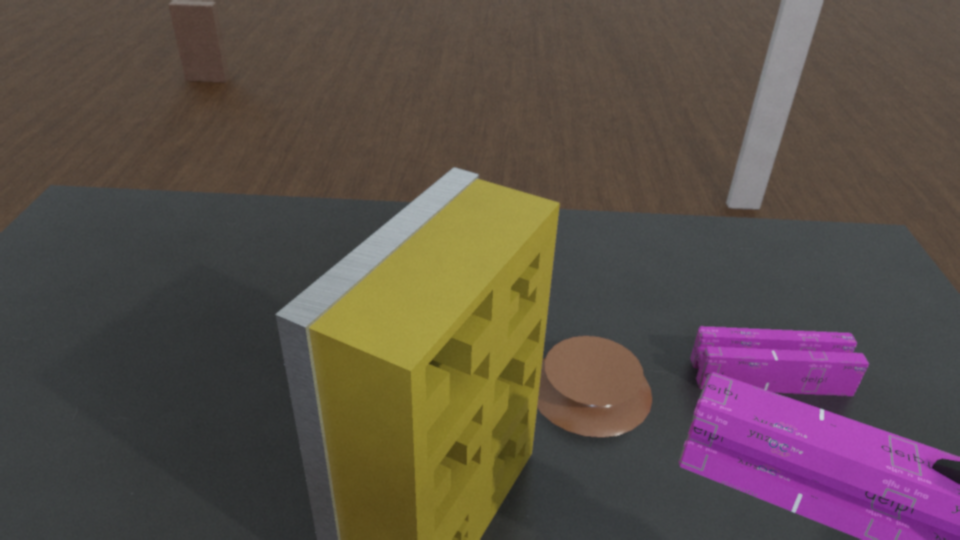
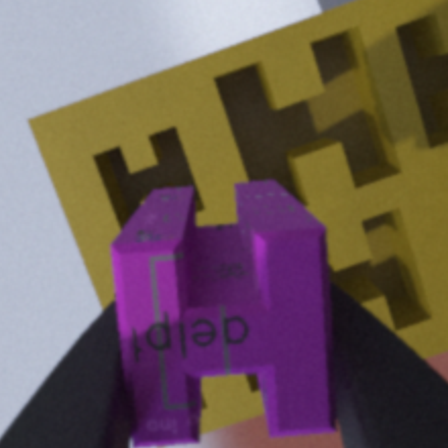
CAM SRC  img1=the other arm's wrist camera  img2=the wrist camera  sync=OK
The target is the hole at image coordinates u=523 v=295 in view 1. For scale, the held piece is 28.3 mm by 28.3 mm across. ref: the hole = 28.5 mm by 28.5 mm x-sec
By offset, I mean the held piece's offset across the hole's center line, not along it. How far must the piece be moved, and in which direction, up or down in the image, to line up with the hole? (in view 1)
22.5 mm up
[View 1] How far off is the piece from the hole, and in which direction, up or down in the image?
22.5 mm down
